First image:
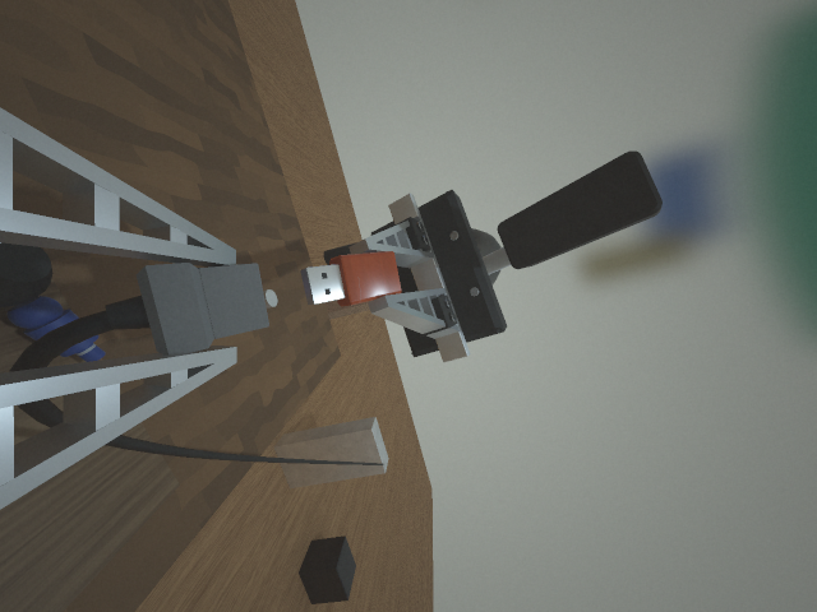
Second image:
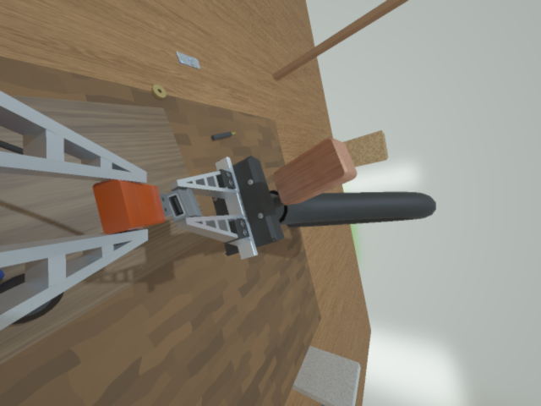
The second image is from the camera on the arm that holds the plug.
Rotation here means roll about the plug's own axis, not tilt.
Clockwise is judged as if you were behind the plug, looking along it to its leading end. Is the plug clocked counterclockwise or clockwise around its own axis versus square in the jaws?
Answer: counterclockwise

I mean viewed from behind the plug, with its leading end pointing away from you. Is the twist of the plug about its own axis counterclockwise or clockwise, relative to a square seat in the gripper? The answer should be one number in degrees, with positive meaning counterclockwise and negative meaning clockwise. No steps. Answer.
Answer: 12

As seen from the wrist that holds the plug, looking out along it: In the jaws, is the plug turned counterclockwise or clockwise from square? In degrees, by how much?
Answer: counterclockwise, 12°

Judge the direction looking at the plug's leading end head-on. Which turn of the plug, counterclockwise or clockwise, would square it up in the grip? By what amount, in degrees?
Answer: counterclockwise, 12°
